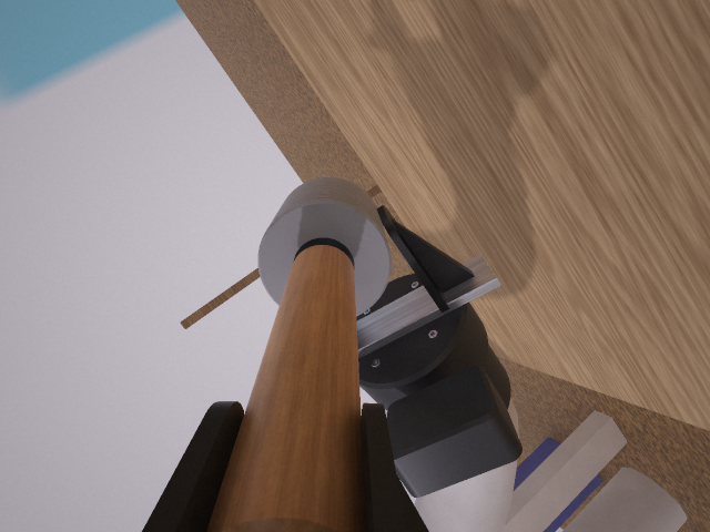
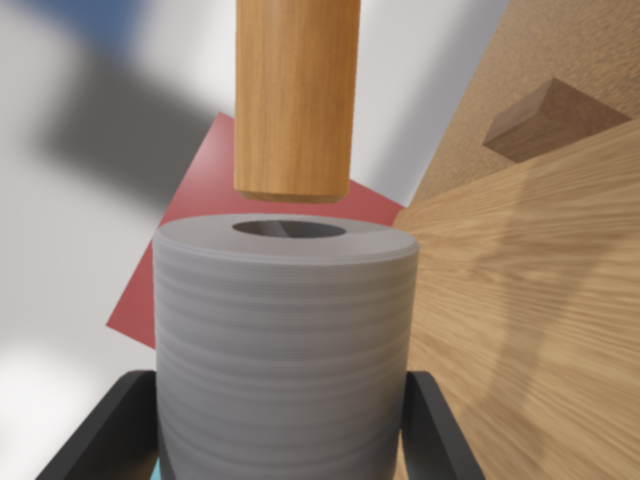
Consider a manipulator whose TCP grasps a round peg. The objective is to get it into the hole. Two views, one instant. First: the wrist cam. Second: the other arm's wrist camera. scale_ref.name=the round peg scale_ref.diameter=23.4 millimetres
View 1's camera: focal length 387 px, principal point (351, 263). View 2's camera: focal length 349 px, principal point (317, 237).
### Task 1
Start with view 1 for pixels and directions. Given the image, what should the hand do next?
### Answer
It's lined up and straight, so push it straight in.
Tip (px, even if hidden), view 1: (323, 272)
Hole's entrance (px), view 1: (323, 266)
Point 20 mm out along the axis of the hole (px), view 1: (320, 289)
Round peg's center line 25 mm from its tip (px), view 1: (318, 304)
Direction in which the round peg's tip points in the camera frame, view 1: [-0.01, -0.39, 0.92]
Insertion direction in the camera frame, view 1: [-0.01, -0.38, 0.92]
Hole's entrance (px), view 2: (289, 227)
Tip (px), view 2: (291, 199)
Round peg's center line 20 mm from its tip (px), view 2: (295, 97)
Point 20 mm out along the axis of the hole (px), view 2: (294, 129)
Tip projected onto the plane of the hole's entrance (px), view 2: (290, 227)
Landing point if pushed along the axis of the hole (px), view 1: (324, 266)
